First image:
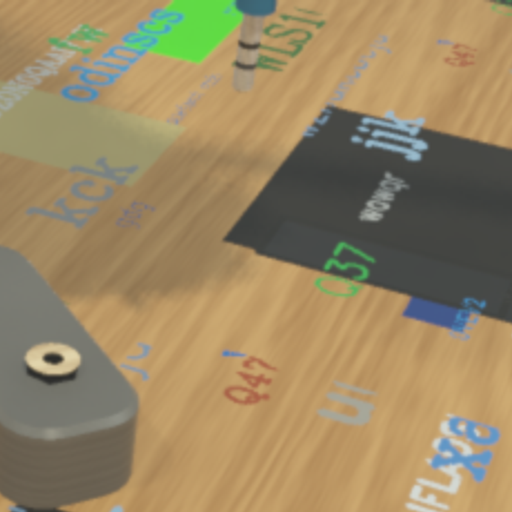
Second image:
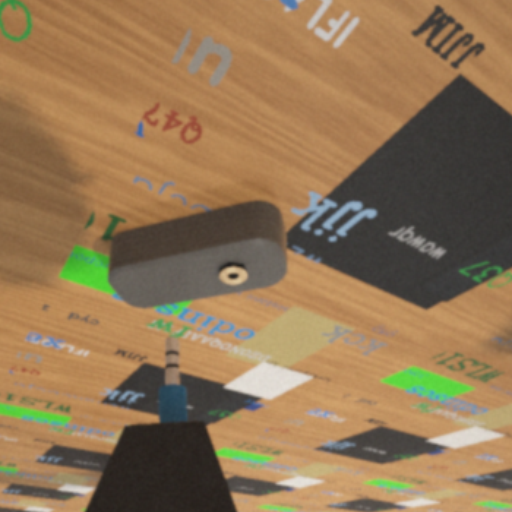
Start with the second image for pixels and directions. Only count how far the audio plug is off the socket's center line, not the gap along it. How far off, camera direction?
31.1 mm too close to the camera.
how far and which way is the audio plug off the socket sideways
17.4 mm left
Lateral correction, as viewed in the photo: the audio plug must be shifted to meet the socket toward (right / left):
Right
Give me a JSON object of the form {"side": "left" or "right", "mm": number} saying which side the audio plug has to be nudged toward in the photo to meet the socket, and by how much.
{"side": "right", "mm": 17.4}
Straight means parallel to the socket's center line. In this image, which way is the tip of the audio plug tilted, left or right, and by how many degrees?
Left, 3.3 degrees
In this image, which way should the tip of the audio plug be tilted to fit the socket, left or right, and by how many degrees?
Right, 3.3 degrees
